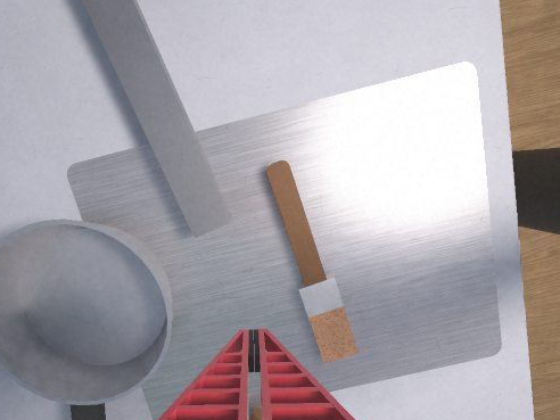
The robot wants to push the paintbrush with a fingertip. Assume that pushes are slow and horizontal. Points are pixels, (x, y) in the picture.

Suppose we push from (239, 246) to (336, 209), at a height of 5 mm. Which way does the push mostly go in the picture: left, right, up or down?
right

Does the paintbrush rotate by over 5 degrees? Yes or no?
Yes
